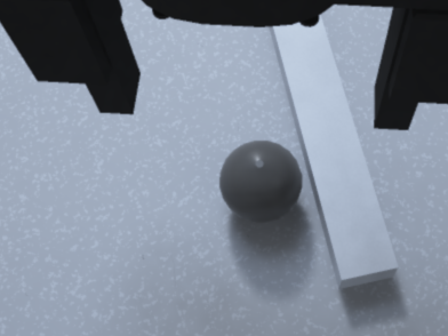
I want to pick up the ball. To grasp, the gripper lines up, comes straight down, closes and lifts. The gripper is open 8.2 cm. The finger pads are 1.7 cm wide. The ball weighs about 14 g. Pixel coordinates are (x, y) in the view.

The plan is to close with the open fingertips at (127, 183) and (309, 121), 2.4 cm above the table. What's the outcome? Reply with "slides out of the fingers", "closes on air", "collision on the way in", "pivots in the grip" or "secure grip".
slides out of the fingers
